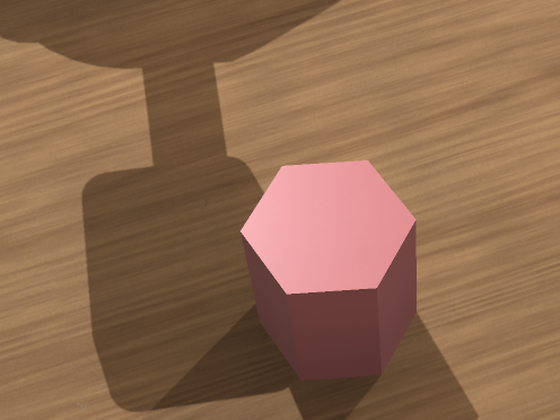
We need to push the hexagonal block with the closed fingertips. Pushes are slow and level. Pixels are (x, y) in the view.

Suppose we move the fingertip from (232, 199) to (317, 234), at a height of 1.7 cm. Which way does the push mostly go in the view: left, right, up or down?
right

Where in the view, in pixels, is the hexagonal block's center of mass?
(333, 273)

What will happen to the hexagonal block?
It slides, and turns clockwise by about 15° (seen from above).
